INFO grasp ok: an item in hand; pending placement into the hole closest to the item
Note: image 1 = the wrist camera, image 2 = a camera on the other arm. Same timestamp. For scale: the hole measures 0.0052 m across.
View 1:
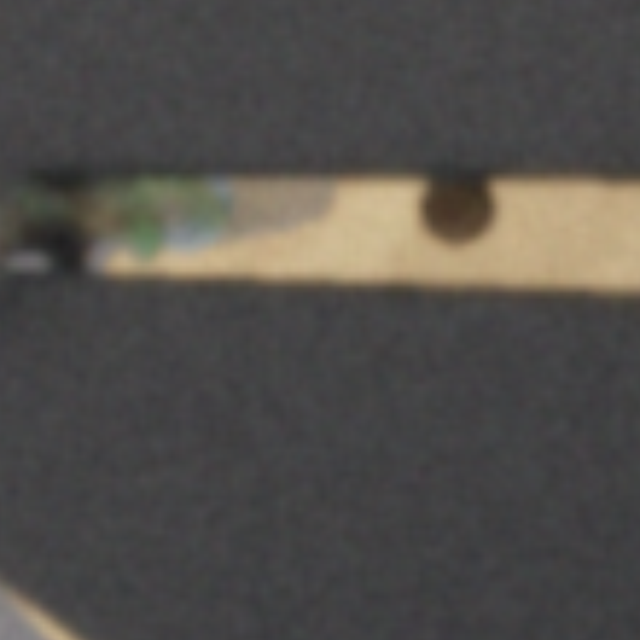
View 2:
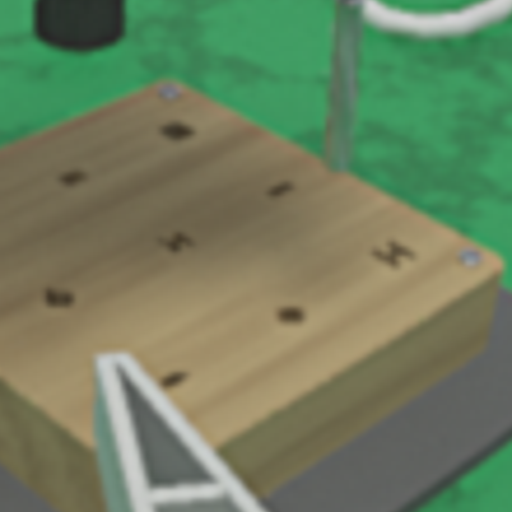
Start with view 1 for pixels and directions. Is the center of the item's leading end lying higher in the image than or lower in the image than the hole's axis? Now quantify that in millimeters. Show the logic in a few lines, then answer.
Leading end at [299, 187], hole at [456, 208]
Gap along the axis ≈ 29.8 mm
Pushed straight in, it lands at [390, 196]
Its miss has a component of 12.4 px up in the image
Scale that way ≈ 14.62 px/mm
Offset = 12.4 / 14.62 = 0.8 mm
Answer: higher, 0.8 mm
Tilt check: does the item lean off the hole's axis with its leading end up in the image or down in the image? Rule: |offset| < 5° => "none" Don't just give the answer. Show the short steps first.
Leading end at [299, 187]
50 mm back along its center line: [52, 222]
If it were straight, that would be at [13, 158]
The difference has a component of 64.5 px down in the image
At about 27.16 px/mm, that's 64.5 / 27.16 = 2.4 mm
Its rear end leans asin(2.4 / 50) = 3° that way, so its leading end points up in the image
Answer: none
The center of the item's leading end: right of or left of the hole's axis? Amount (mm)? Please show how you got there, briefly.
Leading end at [299, 187], hole at [456, 208]
Gap along the axis ≈ 29.8 mm
Pushed straight in, it lands at [390, 196]
Its miss has a component of 66.1 px left
Scale that way ≈ 14.93 px/mm
Offset = 66.1 / 14.93 = 4.4 mm
Answer: left, 4.4 mm
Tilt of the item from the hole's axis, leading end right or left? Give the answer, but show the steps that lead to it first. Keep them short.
Leading end at [299, 187]
50 mm back along its center line: [52, 222]
If it were straight, that would be at [13, 158]
The difference has a component of 37.6 px right
At about 25.89 px/mm, that's 37.6 / 25.89 = 1.5 mm
Its rear end leans asin(1.5 / 50) = 2° that way, so its leading end points left
Answer: left
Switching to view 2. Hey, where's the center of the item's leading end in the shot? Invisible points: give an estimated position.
[336, 168]
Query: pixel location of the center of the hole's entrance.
[290, 313]
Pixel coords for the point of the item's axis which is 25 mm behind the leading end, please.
[348, 23]
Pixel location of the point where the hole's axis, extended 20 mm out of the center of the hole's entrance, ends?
[303, 214]
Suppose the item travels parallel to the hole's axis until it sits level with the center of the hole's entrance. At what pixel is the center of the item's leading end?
[316, 319]
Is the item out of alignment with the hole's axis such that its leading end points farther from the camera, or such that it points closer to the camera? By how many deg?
closer, 3°
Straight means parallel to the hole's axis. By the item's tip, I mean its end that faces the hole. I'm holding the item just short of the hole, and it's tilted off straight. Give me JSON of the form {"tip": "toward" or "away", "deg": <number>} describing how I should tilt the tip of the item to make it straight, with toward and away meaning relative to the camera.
{"tip": "away", "deg": 3}
